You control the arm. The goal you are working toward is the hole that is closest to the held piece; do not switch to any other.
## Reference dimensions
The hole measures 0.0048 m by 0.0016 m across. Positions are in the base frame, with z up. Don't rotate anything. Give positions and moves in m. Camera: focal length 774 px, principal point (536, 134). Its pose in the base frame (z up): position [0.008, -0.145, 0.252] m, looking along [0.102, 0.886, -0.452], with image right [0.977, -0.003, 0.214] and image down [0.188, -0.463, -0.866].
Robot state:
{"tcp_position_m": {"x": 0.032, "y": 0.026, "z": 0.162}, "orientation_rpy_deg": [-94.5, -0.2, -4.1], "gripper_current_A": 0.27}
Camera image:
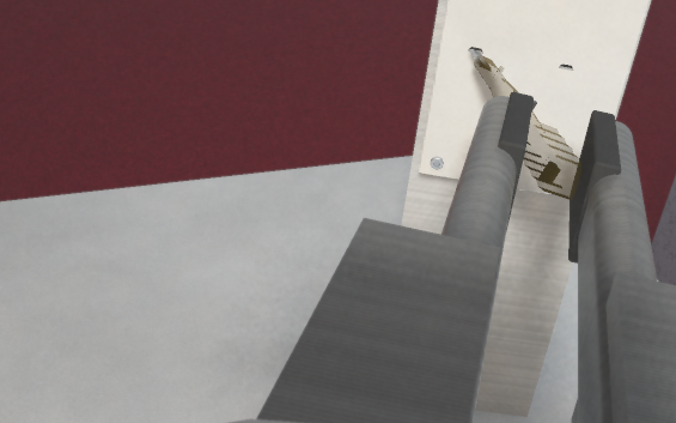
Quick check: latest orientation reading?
[-94.5, -0.2, -4.1]
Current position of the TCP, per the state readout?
{"x": 0.032, "y": 0.026, "z": 0.162}
